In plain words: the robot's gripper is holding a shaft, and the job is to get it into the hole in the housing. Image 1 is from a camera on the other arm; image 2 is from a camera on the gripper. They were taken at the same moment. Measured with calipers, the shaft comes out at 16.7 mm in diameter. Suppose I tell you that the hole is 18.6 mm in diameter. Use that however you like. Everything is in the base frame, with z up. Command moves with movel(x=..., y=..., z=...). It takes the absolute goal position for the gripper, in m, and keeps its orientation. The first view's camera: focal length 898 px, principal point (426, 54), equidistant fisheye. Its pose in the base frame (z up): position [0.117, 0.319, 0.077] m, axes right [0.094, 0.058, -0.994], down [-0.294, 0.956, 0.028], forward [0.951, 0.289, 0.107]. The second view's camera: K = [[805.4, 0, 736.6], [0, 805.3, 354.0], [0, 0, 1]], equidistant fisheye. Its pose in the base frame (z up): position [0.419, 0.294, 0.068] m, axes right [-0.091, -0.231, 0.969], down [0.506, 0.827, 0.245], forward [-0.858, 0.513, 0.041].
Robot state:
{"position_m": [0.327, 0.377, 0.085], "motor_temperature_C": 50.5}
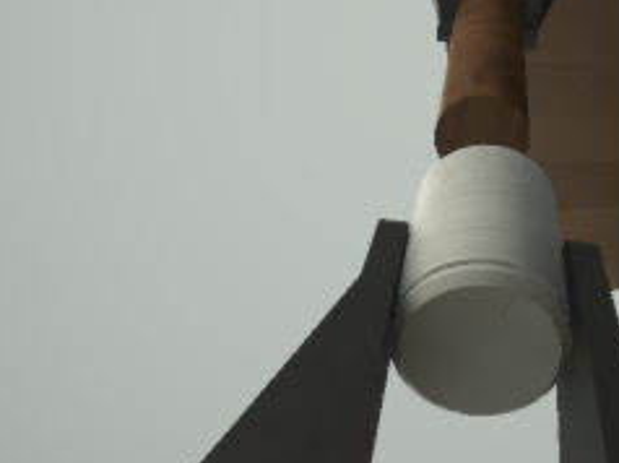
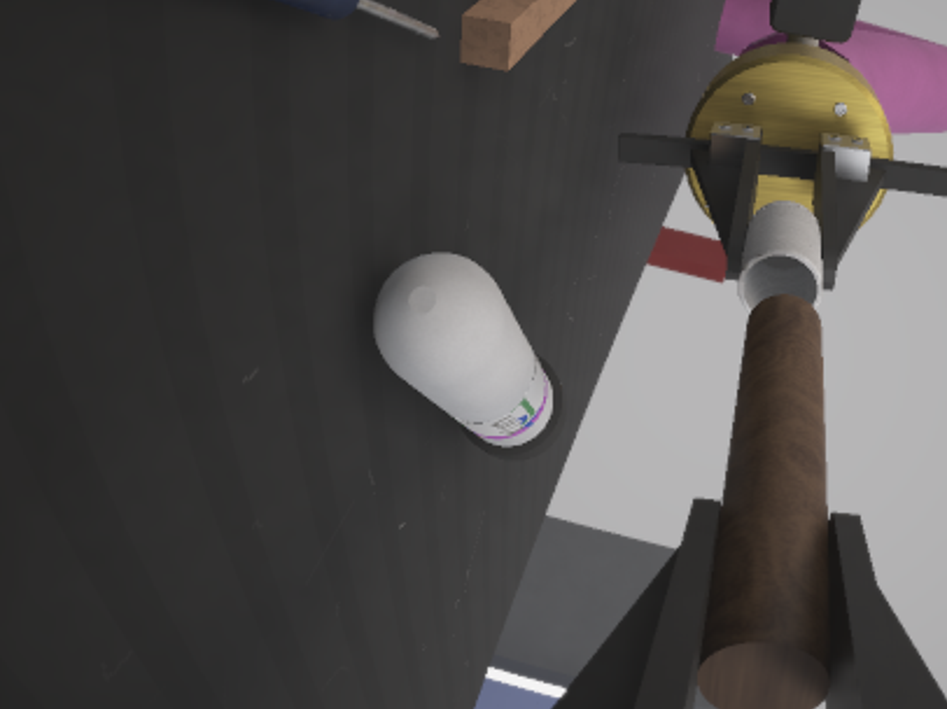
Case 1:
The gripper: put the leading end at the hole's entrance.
movel(x=0.304, y=0.379, z=0.084)

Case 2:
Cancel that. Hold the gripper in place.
movel(x=0.327, y=0.377, z=0.085)
